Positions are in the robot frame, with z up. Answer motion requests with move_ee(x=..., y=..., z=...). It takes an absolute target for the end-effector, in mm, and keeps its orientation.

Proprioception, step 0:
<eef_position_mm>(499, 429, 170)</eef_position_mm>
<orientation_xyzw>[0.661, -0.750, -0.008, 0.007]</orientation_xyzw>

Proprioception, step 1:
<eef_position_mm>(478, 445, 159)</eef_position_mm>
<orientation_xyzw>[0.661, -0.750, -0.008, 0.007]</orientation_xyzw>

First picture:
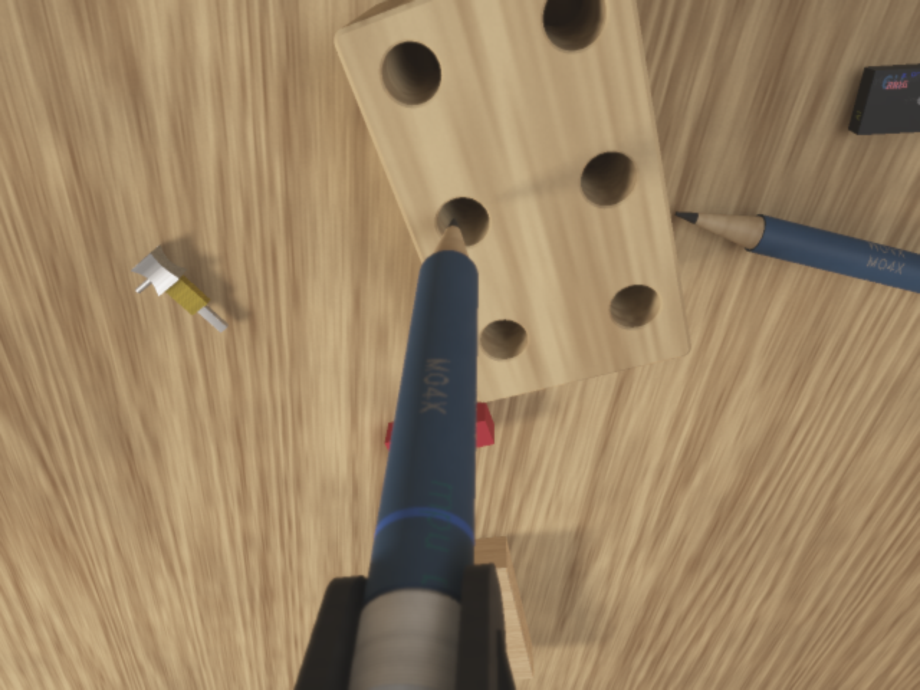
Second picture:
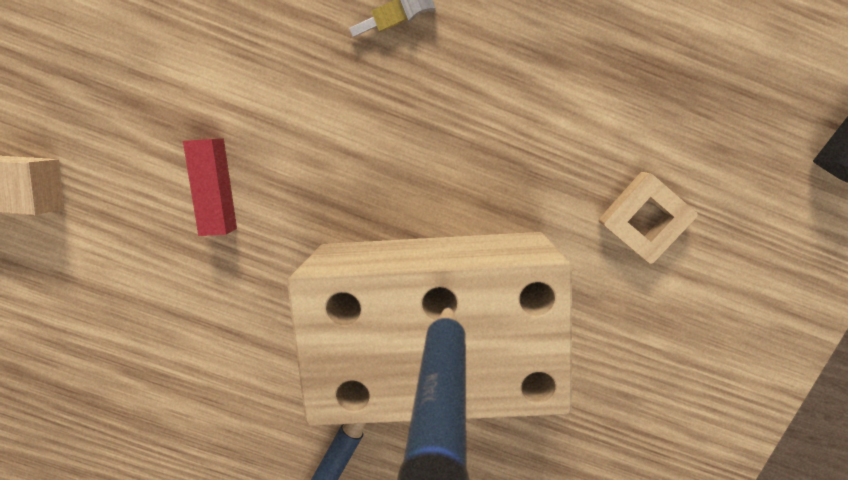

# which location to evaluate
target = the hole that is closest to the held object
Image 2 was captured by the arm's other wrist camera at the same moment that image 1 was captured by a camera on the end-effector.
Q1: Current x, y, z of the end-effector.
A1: (478, 445, 159)

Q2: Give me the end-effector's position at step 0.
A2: (499, 429, 170)
